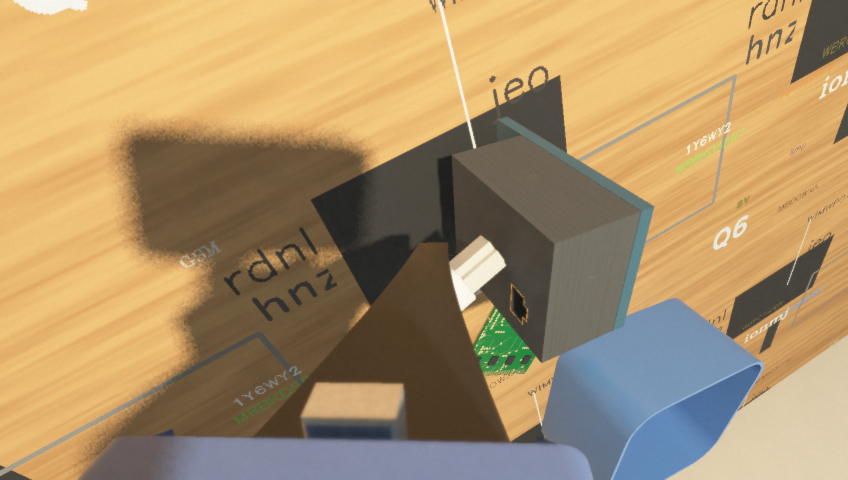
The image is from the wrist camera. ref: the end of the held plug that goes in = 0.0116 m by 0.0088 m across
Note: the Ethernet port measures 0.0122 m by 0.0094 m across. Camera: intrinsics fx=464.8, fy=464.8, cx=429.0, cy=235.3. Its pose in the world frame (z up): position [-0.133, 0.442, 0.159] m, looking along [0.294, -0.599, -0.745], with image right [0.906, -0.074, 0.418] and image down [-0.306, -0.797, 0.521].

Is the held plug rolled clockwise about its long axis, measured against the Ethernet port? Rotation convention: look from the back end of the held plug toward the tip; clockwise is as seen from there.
No
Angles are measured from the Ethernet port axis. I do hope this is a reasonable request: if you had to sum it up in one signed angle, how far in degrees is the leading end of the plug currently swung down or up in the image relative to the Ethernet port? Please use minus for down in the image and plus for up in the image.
+19°
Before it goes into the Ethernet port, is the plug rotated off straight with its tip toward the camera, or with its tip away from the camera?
It's rotated with its tip toward the camera.
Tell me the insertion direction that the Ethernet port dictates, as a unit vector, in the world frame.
[1.00, 0.00, 0.00]
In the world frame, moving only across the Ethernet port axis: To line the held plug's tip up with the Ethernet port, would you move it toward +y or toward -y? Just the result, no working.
-y
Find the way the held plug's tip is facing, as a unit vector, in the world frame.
[0.91, 0.42, -0.06]
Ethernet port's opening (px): (517, 304)
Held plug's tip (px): (493, 250)
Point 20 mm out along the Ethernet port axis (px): (466, 325)
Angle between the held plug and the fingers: 69 degrees
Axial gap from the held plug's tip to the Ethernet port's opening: 3 mm
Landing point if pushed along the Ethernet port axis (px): (500, 247)
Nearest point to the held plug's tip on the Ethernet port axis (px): (510, 306)
